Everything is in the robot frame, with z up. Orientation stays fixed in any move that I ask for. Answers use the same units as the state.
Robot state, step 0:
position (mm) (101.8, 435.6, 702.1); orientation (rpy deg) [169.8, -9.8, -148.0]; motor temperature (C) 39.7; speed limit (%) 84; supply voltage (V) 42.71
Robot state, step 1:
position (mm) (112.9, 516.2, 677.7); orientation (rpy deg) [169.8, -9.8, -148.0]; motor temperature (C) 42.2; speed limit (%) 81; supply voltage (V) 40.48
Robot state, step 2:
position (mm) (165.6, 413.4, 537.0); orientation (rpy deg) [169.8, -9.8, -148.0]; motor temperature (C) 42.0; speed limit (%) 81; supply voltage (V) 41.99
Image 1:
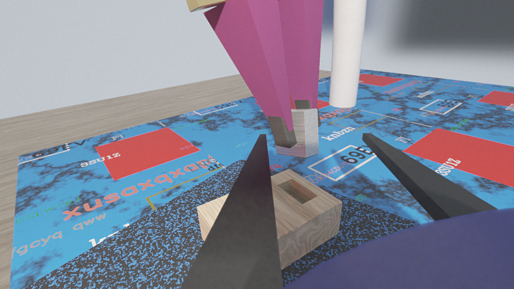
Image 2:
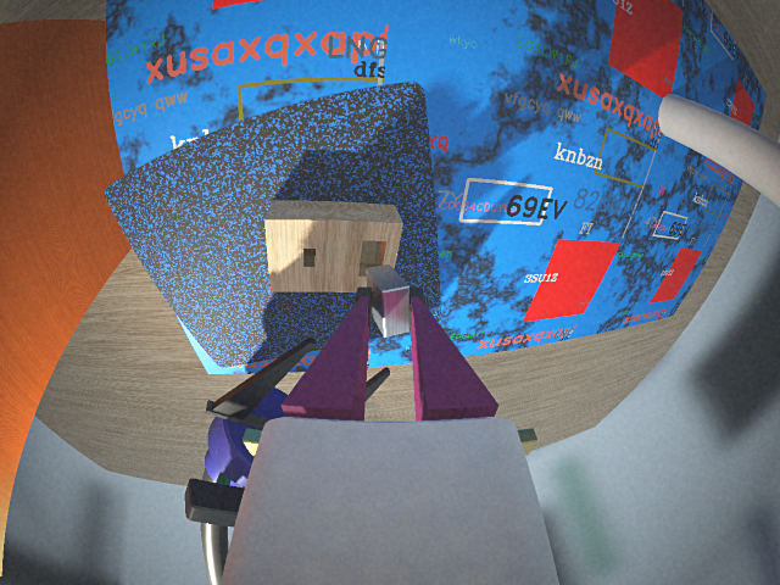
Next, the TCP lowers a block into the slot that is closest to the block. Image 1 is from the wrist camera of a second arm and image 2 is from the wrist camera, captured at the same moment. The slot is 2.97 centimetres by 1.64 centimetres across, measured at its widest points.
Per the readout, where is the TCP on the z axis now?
537.0

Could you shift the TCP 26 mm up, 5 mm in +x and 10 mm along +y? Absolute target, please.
(170.6, 423.4, 563.0)

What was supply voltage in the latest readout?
41.99 V

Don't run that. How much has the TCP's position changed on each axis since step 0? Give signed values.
(63.8, -22.2, -165.1)
